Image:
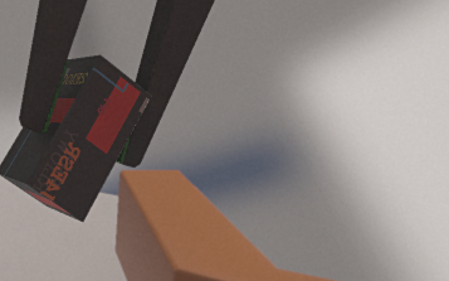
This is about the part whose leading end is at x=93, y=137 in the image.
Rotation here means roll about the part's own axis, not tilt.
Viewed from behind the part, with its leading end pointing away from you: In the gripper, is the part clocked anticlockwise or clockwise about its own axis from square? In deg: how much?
anticlockwise, 14 degrees
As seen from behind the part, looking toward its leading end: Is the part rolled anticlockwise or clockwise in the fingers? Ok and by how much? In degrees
anticlockwise, 14 degrees
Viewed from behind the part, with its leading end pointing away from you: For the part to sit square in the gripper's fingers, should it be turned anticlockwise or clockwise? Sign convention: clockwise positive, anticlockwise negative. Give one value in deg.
14
